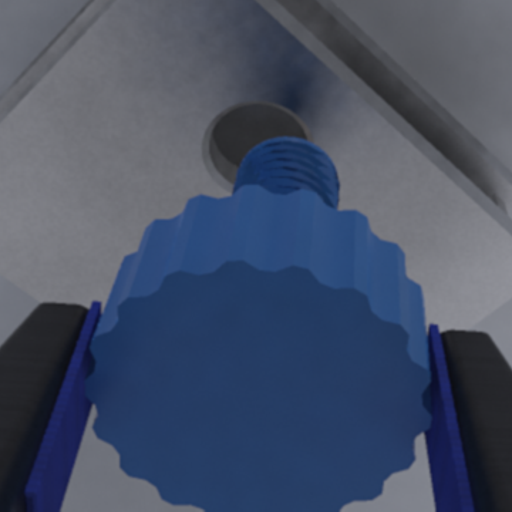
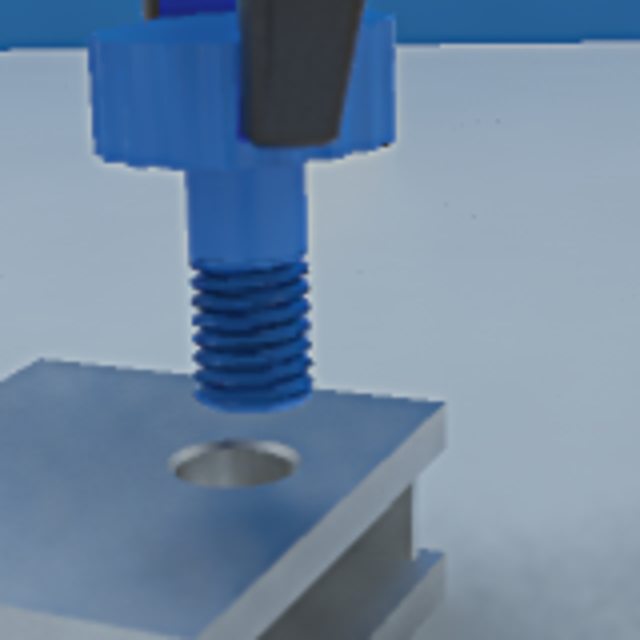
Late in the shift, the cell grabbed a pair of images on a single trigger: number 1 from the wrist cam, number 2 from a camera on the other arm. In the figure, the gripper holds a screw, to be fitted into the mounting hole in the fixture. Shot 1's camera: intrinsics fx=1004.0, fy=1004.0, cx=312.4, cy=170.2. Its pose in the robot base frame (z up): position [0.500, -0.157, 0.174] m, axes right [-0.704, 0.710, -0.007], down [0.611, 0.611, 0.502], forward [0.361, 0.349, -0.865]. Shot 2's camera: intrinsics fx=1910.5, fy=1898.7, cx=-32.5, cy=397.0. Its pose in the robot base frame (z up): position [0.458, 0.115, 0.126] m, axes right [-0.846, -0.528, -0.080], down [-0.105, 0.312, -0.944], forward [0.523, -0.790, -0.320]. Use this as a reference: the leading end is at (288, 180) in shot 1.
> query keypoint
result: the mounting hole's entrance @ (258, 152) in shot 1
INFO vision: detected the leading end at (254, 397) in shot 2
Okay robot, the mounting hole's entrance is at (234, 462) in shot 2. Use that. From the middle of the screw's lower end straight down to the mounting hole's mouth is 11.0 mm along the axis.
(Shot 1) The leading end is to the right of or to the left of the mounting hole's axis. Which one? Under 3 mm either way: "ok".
right
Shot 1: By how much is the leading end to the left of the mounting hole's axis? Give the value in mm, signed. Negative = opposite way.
-5.1
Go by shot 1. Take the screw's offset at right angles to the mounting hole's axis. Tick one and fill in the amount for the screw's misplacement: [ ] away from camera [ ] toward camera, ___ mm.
Toward camera, 1.7 mm
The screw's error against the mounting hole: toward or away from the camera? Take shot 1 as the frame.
Toward
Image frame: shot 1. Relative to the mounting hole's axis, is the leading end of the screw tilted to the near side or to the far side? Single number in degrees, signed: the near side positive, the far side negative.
0
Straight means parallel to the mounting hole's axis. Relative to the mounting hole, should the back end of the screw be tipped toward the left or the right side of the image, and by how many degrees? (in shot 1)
Toward the right side, 2 degrees
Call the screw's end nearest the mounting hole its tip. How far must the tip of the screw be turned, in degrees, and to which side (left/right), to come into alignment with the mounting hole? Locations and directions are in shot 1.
2 degrees, left
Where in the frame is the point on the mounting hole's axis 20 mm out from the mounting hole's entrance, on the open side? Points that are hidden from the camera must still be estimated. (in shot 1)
(250, 219)
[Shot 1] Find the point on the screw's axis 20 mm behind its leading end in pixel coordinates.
(278, 254)
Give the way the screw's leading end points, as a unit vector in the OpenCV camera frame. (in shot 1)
[0.05, -0.49, 0.87]
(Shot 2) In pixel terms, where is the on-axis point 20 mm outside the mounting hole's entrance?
(229, 324)
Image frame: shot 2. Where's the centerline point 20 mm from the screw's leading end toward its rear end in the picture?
(248, 251)
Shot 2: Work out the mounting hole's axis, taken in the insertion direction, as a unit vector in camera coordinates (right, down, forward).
[0.08, 0.94, 0.32]
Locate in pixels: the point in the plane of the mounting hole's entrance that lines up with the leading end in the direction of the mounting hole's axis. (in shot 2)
(256, 474)
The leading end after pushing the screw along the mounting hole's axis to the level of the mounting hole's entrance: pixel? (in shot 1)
(290, 145)
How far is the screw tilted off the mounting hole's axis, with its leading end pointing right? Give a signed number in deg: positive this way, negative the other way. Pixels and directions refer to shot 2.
0
